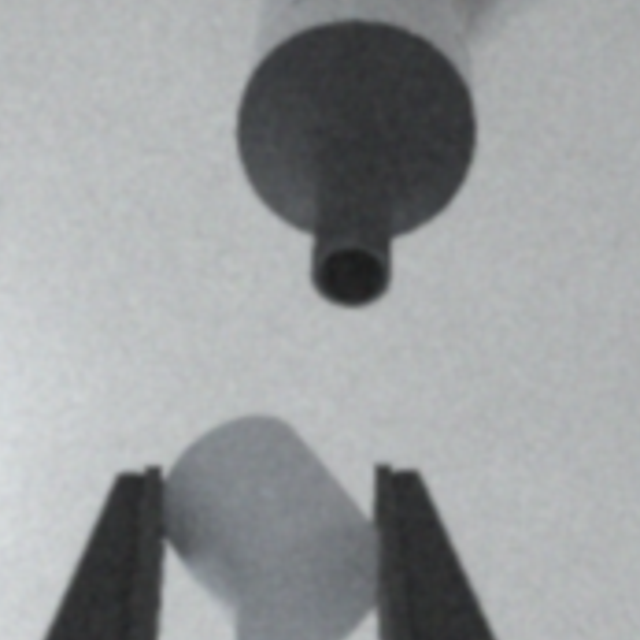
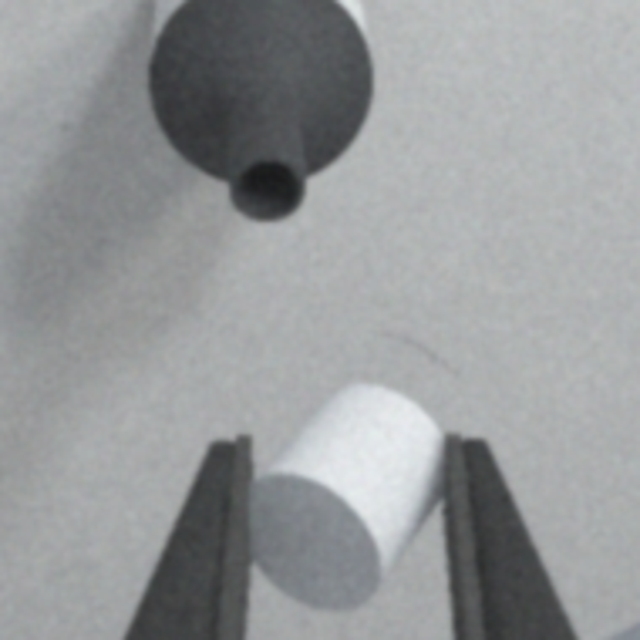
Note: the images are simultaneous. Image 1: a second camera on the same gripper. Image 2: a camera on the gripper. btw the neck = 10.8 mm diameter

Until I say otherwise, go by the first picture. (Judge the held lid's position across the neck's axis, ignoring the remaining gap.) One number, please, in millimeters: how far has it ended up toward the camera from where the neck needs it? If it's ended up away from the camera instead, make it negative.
+7.1 mm
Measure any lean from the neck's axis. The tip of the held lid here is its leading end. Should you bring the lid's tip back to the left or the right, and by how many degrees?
The right, 32°
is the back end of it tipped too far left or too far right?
right
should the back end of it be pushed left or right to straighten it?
left
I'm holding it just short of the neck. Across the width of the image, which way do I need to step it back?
To the right.
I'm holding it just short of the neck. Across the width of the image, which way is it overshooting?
To the left.
